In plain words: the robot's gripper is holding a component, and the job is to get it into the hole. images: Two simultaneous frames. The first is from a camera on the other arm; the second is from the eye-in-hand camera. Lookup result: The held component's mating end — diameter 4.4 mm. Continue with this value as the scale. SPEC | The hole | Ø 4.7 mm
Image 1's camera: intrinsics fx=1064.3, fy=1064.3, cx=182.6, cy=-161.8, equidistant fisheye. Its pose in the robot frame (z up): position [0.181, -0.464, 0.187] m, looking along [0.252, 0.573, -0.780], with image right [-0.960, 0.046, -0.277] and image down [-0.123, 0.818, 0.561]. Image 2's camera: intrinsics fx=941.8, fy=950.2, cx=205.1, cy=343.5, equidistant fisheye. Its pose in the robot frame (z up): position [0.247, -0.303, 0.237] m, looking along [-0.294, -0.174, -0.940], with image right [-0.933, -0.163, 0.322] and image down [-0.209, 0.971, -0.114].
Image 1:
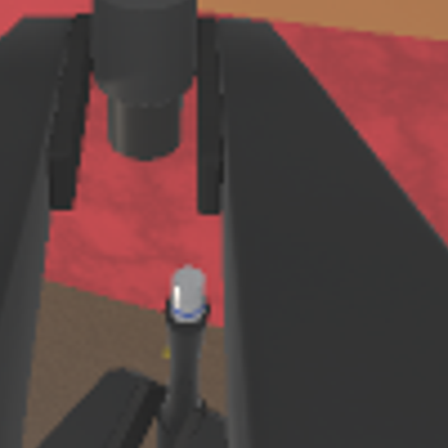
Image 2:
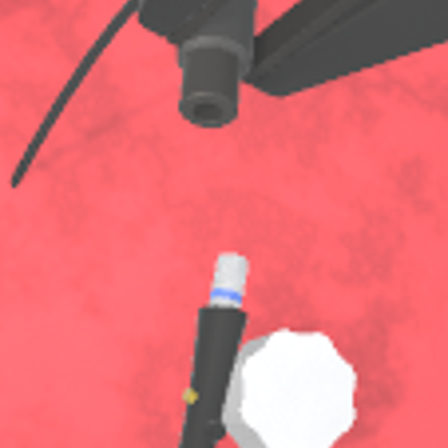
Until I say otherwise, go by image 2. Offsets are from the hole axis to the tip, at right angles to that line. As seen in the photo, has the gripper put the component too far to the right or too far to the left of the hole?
It has put it too far to the right.

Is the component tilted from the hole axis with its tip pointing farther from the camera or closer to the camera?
Closer

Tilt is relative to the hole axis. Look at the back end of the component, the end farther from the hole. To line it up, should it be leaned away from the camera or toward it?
Toward it
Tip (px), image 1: [188, 279]
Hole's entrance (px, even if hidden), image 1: [145, 139]
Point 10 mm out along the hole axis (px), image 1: [145, 198]
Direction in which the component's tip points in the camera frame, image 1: [0.02, -0.85, -0.53]
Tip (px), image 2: [233, 259]
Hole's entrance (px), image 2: [208, 112]
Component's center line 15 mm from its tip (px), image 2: [213, 361]
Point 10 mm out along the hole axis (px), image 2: [201, 168]
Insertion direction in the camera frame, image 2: [0.09, -0.93, 0.37]
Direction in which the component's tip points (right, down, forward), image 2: [0.19, -0.95, 0.25]
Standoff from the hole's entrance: 23.4 mm
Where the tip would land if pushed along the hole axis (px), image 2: [245, 122]
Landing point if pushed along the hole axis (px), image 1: [191, 149]
